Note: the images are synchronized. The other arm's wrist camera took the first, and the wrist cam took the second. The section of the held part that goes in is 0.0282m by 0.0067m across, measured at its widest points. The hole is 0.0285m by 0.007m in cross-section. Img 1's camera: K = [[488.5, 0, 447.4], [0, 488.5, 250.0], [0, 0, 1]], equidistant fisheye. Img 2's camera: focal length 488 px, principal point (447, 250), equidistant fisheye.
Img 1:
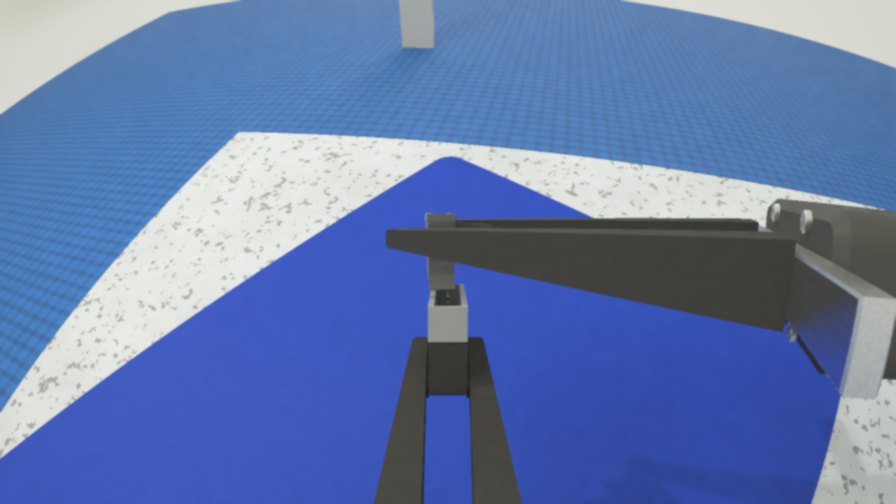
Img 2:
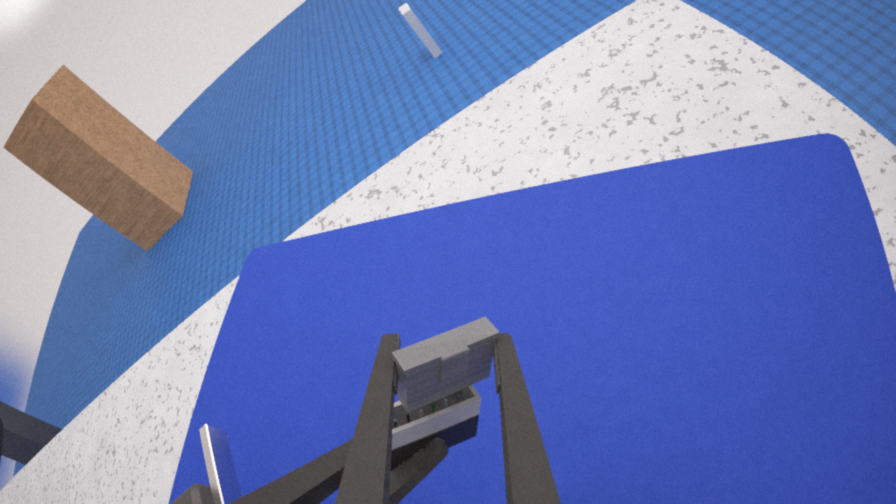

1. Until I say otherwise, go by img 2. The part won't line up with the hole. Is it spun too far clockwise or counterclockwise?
It's spun 3.5° too far counterclockwise.

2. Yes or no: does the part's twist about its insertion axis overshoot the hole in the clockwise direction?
No

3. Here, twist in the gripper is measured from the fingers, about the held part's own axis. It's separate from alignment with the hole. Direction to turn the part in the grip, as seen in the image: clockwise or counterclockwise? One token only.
clockwise

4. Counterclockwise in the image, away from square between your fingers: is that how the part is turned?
Yes

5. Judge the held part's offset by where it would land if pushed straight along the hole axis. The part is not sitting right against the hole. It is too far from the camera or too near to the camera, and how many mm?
Too far from the camera, by 5.1 mm.

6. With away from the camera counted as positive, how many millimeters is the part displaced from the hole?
5.1 mm

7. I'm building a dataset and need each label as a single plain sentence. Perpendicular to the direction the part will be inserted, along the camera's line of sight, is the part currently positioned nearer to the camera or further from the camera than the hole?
It is positioned further from the camera.

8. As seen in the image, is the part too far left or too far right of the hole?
Too far right

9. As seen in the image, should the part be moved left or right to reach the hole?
Left

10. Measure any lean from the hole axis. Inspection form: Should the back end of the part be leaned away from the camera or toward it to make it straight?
The back end should be leaned 2.2° toward the camera.

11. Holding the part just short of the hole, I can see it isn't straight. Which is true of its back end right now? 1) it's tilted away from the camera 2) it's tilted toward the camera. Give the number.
1
